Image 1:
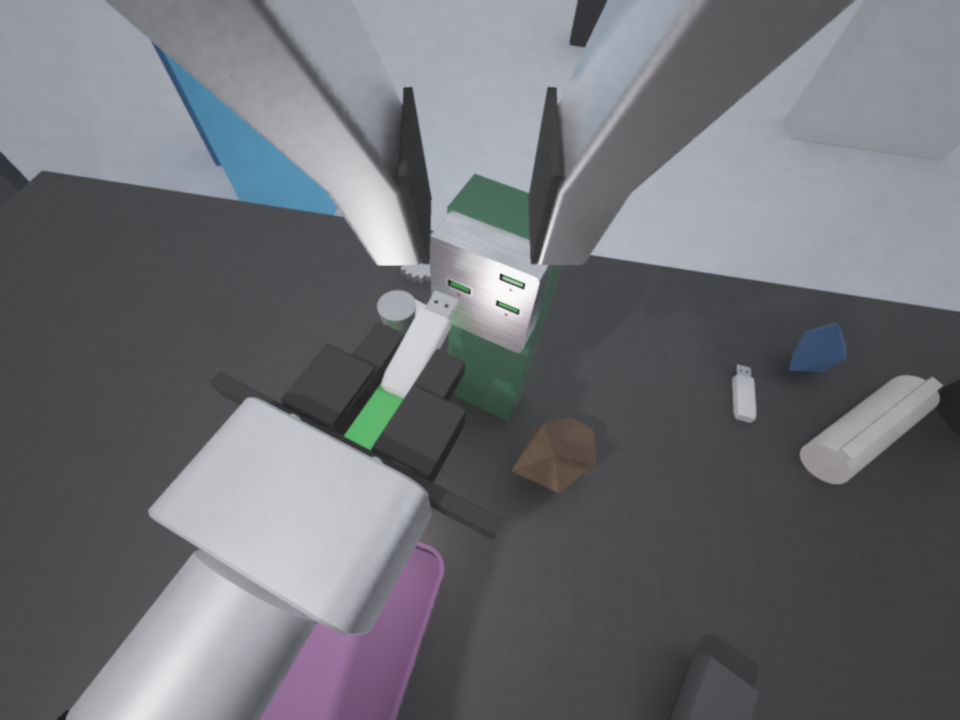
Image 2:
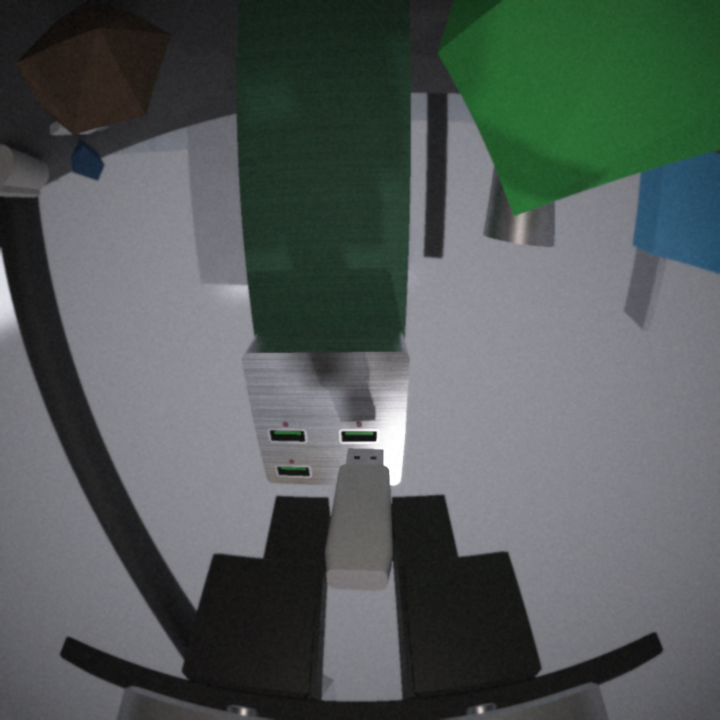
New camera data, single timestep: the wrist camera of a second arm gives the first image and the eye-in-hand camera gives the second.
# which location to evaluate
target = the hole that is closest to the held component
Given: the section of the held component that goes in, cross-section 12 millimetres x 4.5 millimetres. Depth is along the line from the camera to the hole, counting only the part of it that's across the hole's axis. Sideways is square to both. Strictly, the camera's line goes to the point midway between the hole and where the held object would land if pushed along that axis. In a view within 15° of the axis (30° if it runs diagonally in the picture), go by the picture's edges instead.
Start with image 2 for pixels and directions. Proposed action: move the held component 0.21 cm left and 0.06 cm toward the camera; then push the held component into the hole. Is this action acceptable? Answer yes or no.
No. Tilt the held component's back end 3° right and 9° away from the camera, pivoting on its tip. Then make that move, and push it straight in.
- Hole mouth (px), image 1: (459, 287)
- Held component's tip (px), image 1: (446, 296)
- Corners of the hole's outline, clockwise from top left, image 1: (447, 278), (471, 288), (470, 295), (447, 285)
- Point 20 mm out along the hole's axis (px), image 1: (438, 316)
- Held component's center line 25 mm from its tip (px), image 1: (423, 340)
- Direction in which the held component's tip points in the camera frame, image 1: [0.39, -0.85, 0.36]
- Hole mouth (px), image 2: (359, 436)
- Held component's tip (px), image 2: (365, 453)
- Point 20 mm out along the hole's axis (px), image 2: (359, 477)
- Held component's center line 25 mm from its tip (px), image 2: (362, 503)
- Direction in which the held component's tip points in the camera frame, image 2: [0.05, -0.33, 0.94]
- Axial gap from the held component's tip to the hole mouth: 0.84 cm
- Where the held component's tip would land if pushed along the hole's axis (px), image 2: (365, 437)
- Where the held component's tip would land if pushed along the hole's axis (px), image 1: (455, 284)
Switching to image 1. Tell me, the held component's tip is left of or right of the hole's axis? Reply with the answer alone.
Left
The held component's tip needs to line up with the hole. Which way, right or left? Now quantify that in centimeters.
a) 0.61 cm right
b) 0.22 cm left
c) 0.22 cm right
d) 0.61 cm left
c
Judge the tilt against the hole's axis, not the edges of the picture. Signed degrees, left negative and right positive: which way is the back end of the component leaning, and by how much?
+6°
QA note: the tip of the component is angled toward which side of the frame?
Left
